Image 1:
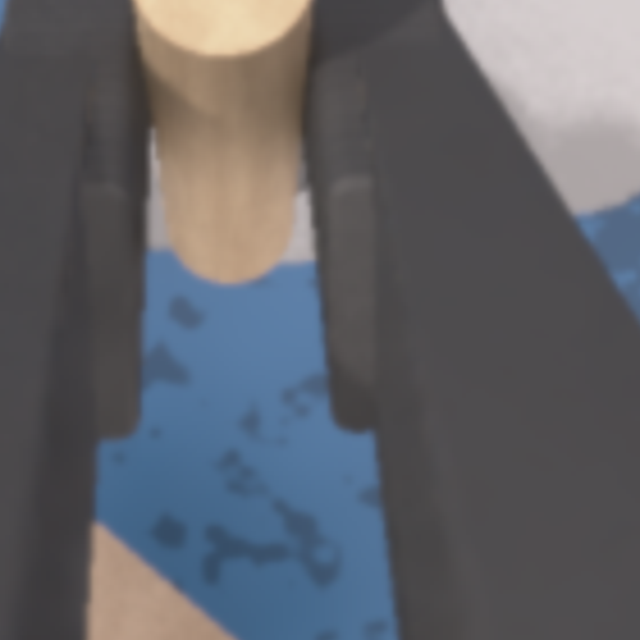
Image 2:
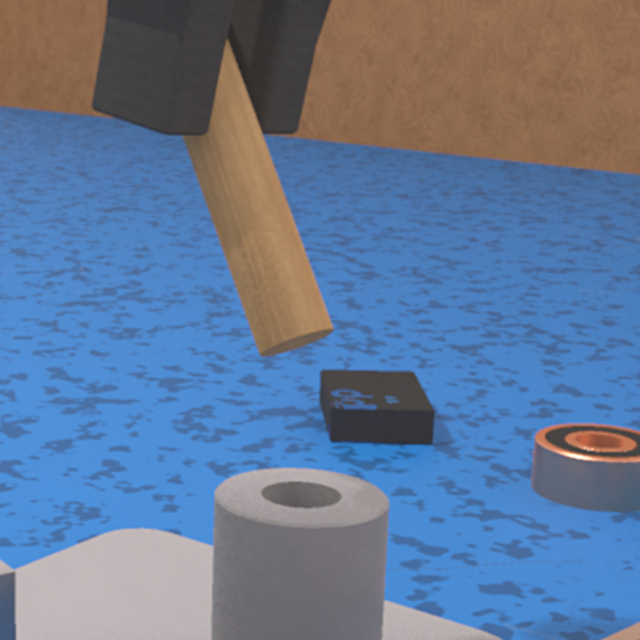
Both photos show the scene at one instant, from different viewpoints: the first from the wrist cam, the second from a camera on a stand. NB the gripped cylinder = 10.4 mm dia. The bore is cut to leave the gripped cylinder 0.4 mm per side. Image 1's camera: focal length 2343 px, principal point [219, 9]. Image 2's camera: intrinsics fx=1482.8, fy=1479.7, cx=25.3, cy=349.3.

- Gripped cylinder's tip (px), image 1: [229, 220]
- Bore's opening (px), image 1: [277, 138]
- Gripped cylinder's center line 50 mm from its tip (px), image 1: [224, 31]
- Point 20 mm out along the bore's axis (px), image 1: [269, 202]
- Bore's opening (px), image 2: [301, 494]
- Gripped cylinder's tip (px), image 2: [296, 342]
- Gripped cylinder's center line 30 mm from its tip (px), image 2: [224, 141]
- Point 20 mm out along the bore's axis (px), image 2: [306, 356]
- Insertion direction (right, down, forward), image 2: [0.01, 0.97, 0.24]
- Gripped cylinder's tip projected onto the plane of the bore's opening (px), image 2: [290, 500]
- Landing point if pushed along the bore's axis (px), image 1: [243, 147]
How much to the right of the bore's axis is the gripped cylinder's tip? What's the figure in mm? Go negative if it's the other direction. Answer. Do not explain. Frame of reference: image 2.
-1.4
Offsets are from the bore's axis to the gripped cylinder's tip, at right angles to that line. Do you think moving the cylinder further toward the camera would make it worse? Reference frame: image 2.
Yes
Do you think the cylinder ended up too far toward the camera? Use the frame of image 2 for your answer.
Yes
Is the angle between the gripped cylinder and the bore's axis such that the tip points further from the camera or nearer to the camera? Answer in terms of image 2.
Nearer
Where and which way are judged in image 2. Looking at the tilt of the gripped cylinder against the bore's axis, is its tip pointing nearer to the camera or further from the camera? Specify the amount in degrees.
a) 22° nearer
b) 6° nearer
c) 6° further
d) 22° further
a
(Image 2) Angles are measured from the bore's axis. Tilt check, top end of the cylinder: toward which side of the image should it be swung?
Right
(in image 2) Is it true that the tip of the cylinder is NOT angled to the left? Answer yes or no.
yes
